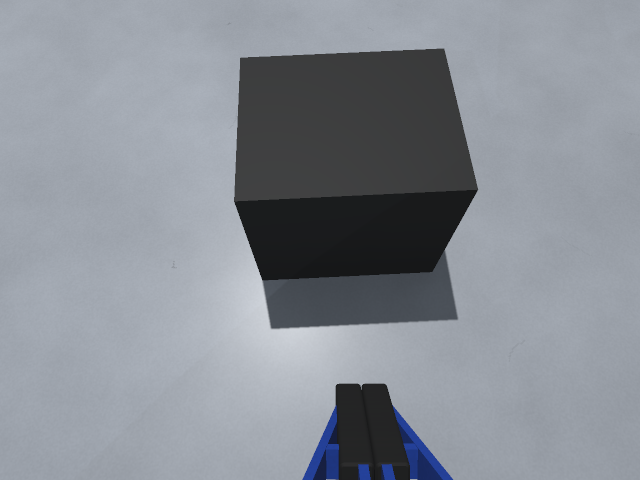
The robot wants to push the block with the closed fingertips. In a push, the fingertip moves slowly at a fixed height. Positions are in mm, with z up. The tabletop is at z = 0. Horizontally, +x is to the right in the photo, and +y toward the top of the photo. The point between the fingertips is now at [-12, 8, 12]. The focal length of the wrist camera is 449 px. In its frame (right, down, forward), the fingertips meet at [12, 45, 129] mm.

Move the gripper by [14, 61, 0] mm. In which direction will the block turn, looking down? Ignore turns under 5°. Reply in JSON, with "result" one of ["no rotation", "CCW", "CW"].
{"result": "CCW"}

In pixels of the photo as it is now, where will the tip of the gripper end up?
[394, 211]

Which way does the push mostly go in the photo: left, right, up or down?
up

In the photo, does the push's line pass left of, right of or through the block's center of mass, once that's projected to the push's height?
Right of it
